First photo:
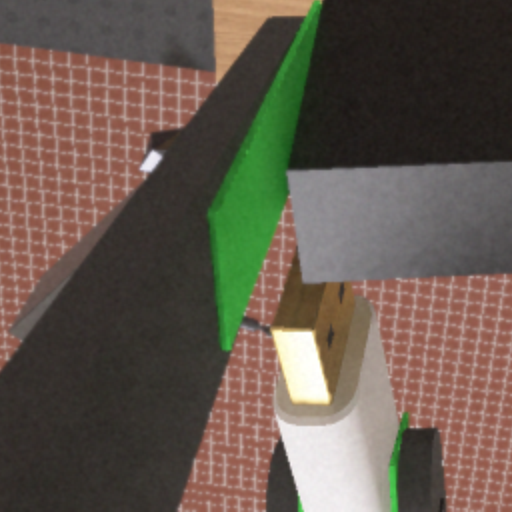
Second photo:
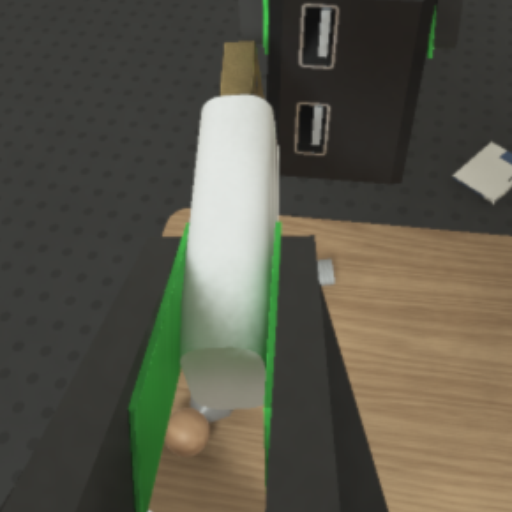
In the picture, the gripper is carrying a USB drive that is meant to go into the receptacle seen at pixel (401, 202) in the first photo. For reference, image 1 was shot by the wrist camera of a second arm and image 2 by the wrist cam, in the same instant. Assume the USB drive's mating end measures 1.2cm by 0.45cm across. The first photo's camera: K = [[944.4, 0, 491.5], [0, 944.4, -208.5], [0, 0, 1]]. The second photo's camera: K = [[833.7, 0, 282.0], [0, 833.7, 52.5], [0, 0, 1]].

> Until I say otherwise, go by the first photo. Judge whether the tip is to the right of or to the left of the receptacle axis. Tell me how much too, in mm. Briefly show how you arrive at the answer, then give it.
Tip at (306,276), receptacle at (401,202)
Gap along the axis ≈ 9.4 mm
Pushed straight in, it lands at (297,211)
Its miss has a component of 104.6 px to the left
Scale that way ≈ 10.06 px/mm
Offset = 104.6 / 10.06 = 10.4 mm
Answer: 10.4 mm left
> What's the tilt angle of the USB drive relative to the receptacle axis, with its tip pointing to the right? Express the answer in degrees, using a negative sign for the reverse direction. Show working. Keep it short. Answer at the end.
Tip at (306,276)
30 mm back along its center line: (350,452)
If it were straight, that would be at (331,454)
The difference has a component of 18.9 px to the right
At about 8.74 px/mm, that's 18.9 / 8.74 = 2.2 mm
Its tail end leans asin(2.2 / 30) = 4° that way, so its tip points to the left
Answer: -4
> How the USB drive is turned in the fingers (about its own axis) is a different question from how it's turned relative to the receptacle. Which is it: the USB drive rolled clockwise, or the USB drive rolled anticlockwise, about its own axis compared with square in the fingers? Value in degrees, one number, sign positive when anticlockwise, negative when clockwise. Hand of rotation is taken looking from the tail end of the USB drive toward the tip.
4
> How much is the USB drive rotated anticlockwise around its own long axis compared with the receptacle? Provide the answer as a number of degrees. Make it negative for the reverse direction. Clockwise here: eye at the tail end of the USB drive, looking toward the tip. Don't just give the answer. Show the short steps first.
Across its tip, its midline runs from (285,276) to (327,276)
Matched to the receptacle, that would run from (285,278) to (327,274)
So it's rolled about 7° anticlockwise
Answer: 7
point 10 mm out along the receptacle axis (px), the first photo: (406,271)
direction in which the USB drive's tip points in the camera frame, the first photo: [-0.09, -0.91, -0.41]
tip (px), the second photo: (244,70)
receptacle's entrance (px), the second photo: (318,37)
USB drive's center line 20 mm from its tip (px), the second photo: (238,176)
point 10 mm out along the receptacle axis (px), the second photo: (315,81)
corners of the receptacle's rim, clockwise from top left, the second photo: (304,5), (336,7), (331,66), (301,64)
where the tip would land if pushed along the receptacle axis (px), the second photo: (251,29)
